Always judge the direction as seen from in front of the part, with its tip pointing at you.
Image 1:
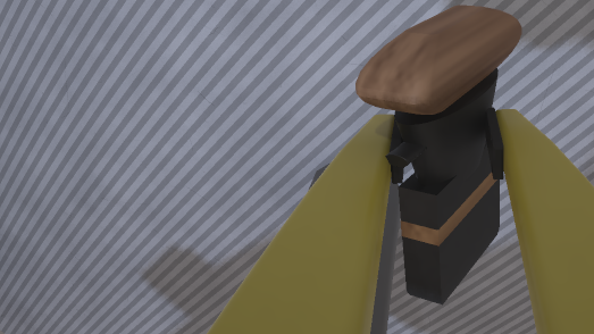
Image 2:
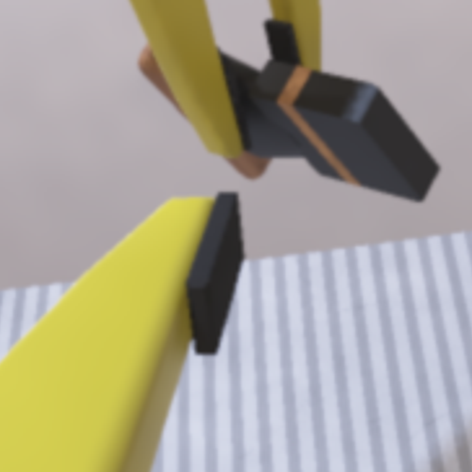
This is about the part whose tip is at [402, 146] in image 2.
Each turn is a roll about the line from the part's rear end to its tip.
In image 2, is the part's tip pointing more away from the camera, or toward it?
toward
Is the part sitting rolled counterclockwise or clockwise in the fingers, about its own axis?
counterclockwise
